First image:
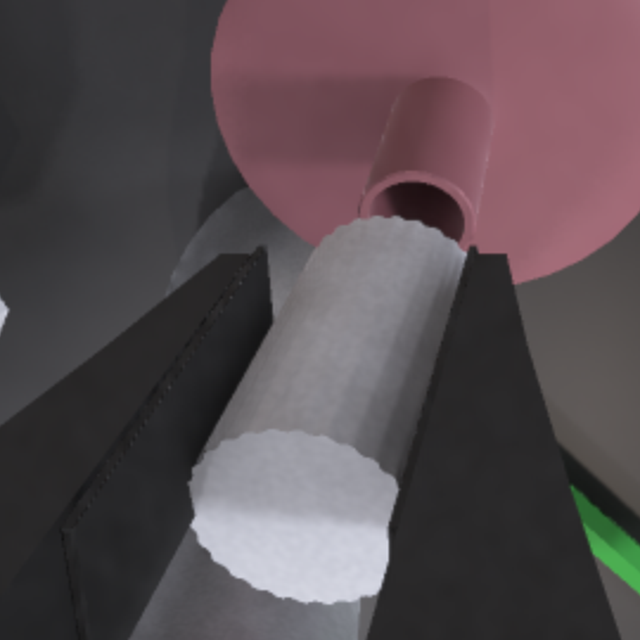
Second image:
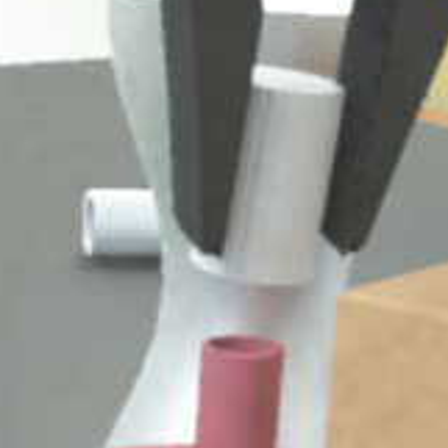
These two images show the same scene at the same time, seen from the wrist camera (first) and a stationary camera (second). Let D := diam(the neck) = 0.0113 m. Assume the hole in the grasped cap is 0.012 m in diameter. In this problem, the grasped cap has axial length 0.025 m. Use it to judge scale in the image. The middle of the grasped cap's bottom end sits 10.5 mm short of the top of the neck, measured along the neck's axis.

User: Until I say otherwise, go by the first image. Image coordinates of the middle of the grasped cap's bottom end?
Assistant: (396, 293)

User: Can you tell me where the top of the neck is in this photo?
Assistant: (416, 221)

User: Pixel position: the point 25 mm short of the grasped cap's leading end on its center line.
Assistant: (302, 517)

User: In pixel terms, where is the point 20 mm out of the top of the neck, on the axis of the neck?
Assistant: (377, 370)

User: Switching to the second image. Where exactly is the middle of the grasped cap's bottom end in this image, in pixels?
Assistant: (250, 268)

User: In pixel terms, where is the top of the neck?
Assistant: (243, 345)

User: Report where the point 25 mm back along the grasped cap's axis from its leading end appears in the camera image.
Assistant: (283, 81)

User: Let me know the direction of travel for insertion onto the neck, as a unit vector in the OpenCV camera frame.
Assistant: [-0.05, 0.94, 0.33]

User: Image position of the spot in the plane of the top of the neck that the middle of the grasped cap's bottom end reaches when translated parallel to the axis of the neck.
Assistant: (244, 345)

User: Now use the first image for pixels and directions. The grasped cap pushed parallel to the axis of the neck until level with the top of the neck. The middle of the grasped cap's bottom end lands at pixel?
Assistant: (414, 221)

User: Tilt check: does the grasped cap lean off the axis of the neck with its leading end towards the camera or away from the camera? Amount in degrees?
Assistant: away, 2°

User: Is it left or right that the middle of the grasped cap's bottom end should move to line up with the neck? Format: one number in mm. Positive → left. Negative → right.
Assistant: -0.1

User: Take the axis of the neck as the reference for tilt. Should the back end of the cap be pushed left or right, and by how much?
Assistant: Right, 5°

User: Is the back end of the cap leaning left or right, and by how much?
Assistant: Left, 5°
